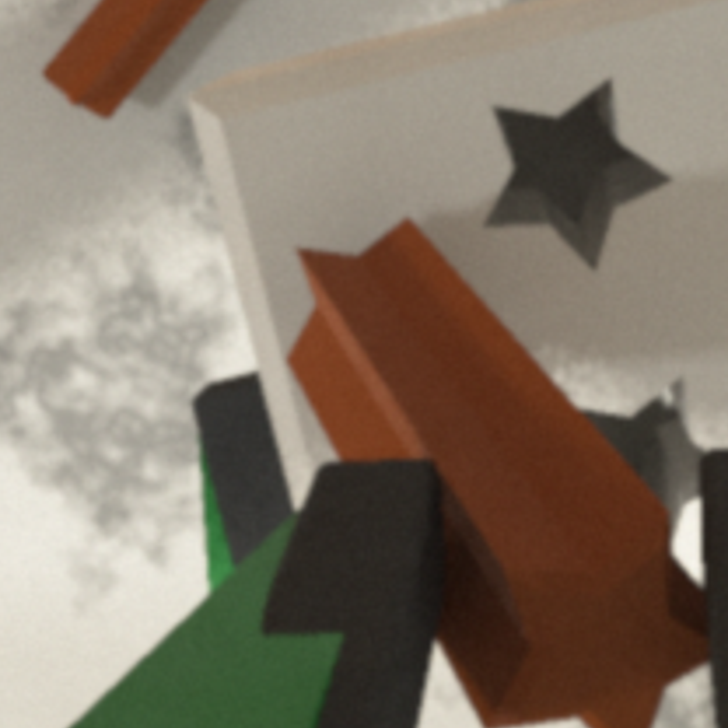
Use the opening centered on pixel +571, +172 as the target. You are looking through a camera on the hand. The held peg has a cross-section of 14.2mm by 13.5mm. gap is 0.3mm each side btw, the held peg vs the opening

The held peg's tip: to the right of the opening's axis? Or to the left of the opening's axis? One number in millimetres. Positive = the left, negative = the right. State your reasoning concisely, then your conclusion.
Tip at (367, 302), opening at (571, 172)
Gap along the axis ≈ 2.8 mm
Pushed straight in, it lands at (369, 296)
Its miss has a component of 203.2 px to the left
Scale that way ≈ 12.95 px/mm
Offset = 203.2 / 12.95 = 15.7 mm
Answer: 15.7

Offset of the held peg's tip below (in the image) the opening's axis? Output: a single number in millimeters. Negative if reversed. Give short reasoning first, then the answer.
Tip at (367, 302), opening at (571, 172)
Gap along the axis ≈ 2.8 mm
Pushed straight in, it lands at (369, 296)
Its miss has a component of 121.2 px toward the bottom of the picture
Scale that way ≈ 12.78 px/mm
Offset = 121.2 / 12.78 = 9.5 mm
Answer: 9.5

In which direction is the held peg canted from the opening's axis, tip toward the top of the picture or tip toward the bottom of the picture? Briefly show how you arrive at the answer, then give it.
Tip at (367, 302)
50 mm back along its center line: (550, 561)
If it were straight, that would be at (321, 457)
The difference has a component of 118.6 px toward the bottom of the picture
At about 18.21 px/mm, that's 118.6 / 18.21 = 6.5 mm
Its back end leans asin(6.5 / 50) = 7° that way, so its tip points toward the top of the picture
Answer: up

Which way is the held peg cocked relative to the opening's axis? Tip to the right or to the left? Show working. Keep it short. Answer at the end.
Tip at (367, 302)
50 mm back along its center line: (550, 561)
If it were straight, that would be at (321, 457)
The difference has a component of 226.8 px to the right
At about 18.72 px/mm, that's 226.8 / 18.72 = 12.1 mm
Its back end leans asin(12.1 / 50) = 14° that way, so its tip points to the left
Answer: left

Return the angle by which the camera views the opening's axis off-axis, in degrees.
7°

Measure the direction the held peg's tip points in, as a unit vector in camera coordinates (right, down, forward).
[-0.33, -0.22, 0.92]

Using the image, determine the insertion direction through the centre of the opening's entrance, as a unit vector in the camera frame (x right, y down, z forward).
[-0.09, -0.10, 0.99]
